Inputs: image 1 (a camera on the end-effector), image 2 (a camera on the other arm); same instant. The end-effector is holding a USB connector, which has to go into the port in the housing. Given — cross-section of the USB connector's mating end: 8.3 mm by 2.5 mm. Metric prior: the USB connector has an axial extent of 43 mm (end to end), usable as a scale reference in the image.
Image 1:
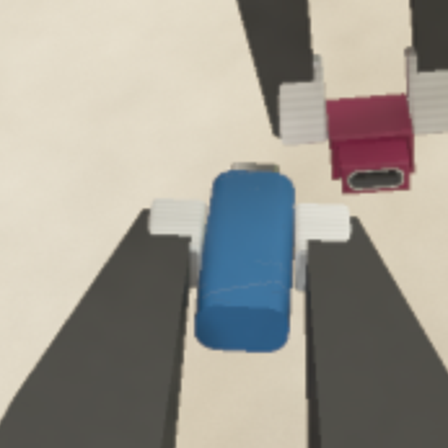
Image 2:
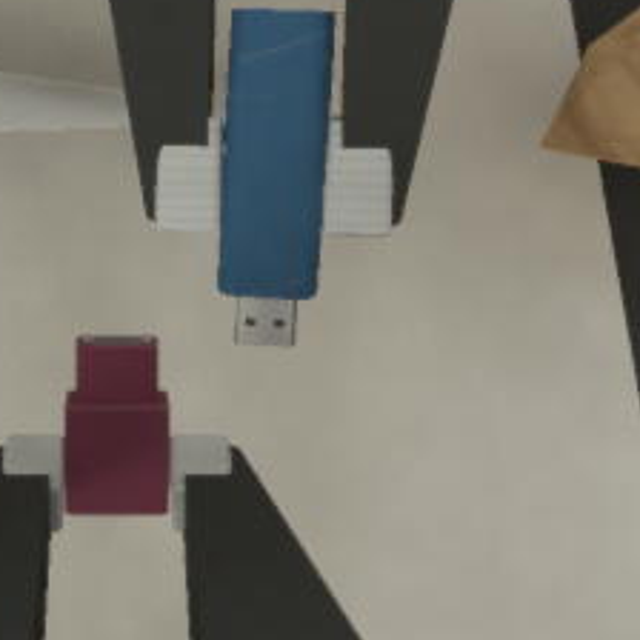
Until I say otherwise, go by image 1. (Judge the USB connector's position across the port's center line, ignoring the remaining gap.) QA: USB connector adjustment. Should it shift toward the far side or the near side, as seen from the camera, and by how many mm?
Far side, 3.5 mm
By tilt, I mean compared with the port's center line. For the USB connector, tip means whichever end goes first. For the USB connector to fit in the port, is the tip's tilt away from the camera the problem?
No
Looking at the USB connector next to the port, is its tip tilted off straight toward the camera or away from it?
Its tip is tilted off toward the camera.
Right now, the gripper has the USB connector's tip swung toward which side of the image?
Right
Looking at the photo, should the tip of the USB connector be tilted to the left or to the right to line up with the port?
To the left.
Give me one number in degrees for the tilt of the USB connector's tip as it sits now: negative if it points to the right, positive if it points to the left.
-1.9°
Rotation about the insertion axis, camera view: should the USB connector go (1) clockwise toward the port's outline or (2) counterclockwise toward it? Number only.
2
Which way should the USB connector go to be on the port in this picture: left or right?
right
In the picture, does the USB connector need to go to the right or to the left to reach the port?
It needs to go to the right.
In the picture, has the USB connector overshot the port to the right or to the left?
It has overshot to the left.
